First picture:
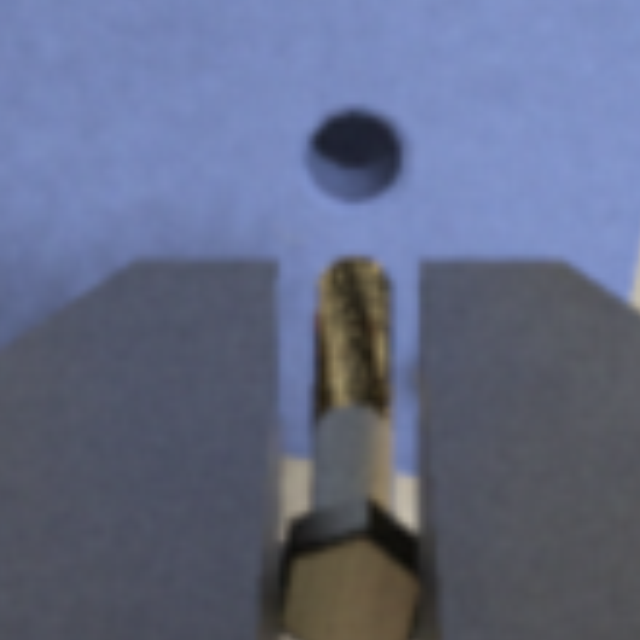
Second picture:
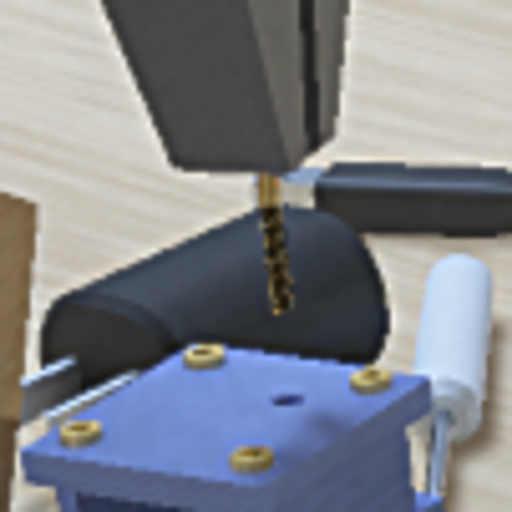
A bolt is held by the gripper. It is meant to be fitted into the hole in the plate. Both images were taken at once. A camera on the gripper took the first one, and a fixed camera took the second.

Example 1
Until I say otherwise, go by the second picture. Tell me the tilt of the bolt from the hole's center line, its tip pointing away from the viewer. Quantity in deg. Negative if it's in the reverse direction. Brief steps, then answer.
If it were straight, the bolt would be seen about 70° from end-on
It's seen about 69° from end-on
Its tail end leans 70 - 69 = 1° toward the viewer, so its tip points away from the viewer
Final answer: 1
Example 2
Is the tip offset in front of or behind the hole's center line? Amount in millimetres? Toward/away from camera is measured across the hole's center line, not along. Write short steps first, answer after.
The second picture: tip at [282, 307], hole at [288, 398]
The first picture: tip at [354, 288], hole at [354, 161]
Let g be the gap along the axis, d the offset away from the second picture's camera, and s the offset to the right in the second picture
s ≈ 0.6 mm
In the second picture it looks 11.8 mm out along the axis: 0.93 g + 0.37 d = 11.8
In the first picture it looks 0.0 mm across the axis (right is positive): 0.9 d + 0.44 s = 0.0
Solving: g = 12.8 mm, d = -0.3 mm
Final answer: in front, 0.3 mm
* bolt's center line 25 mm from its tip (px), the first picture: [350, 574]
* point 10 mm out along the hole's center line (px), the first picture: [354, 247]
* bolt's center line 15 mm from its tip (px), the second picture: [270, 198]
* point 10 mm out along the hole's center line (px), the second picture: [280, 327]
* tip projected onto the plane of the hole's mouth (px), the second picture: [293, 399]
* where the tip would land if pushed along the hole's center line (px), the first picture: [354, 175]
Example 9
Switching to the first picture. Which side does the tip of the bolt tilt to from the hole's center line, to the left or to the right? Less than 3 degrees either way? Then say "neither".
neither
